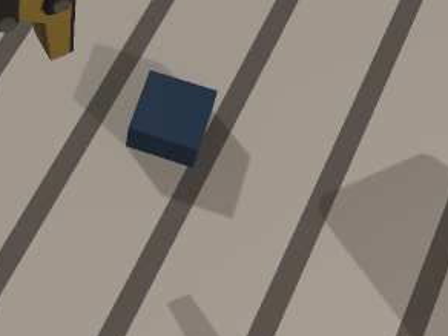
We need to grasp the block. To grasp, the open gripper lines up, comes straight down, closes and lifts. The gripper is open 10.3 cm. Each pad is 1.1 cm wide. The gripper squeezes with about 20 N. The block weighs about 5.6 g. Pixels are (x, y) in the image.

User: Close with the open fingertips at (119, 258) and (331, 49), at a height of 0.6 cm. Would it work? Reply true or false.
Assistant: false
